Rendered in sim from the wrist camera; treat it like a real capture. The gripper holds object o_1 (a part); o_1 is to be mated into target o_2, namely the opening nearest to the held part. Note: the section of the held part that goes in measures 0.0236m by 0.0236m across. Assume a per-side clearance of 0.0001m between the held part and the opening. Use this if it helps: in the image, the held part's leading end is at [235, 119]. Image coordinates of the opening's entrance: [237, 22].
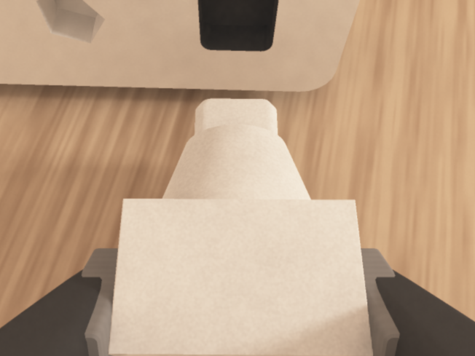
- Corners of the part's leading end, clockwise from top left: [200, 98], [271, 99], [265, 137], [203, 137]
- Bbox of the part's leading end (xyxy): [200, 98, 271, 137]
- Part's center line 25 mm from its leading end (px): [235, 192]
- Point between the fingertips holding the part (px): [235, 276]
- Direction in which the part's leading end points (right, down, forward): [0.01, -0.93, 0.38]
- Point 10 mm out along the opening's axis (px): [236, 47]
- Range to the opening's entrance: 15.0 cm
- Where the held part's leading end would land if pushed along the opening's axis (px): [237, 50]
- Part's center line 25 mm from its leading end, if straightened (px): [233, 191]

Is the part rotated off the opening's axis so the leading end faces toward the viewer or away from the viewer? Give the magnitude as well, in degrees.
Toward, 1.1 deg

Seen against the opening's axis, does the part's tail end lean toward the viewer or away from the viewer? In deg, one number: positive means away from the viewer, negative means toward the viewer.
1.1

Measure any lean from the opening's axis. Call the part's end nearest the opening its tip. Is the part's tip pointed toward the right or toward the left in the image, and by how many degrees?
Toward the left, 1.6°

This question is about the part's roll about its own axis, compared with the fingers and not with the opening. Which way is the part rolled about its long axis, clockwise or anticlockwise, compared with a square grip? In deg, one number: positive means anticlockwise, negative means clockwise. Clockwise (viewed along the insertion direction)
0.0

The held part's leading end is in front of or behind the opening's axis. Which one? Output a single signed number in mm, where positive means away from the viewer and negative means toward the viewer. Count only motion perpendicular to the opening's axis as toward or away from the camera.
11.9

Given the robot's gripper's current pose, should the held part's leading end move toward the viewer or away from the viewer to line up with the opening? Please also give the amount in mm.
Toward, 11.9 mm

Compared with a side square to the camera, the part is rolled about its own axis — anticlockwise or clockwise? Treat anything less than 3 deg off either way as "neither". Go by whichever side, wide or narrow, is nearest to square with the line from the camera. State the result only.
neither
